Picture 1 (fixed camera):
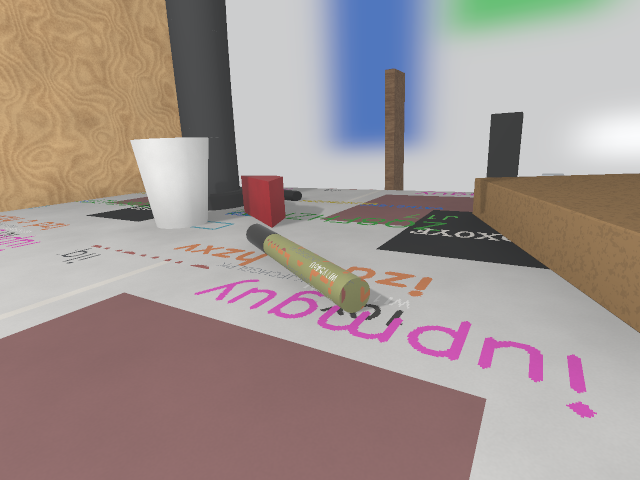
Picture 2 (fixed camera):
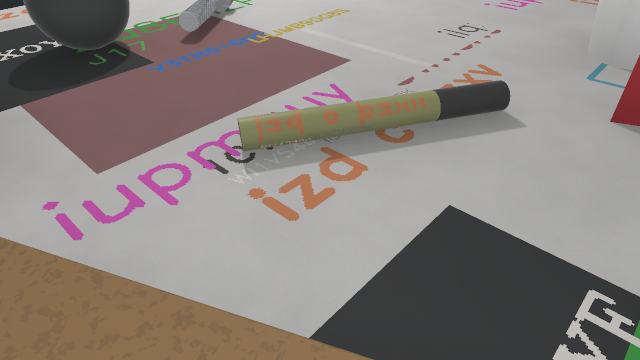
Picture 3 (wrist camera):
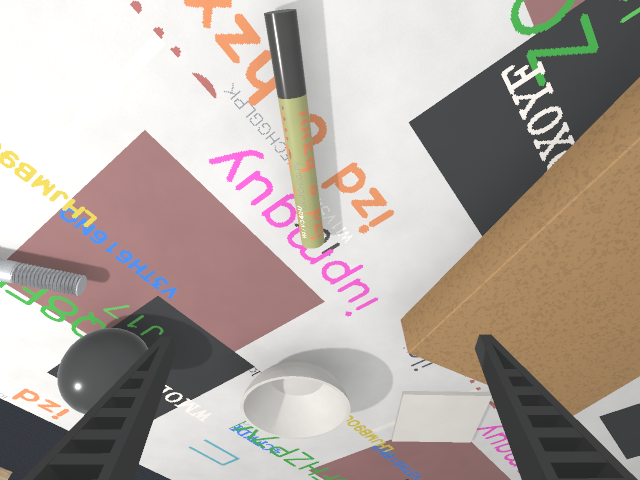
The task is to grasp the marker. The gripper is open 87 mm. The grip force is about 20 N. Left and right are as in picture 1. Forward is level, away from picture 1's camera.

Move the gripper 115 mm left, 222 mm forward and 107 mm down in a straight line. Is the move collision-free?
No.
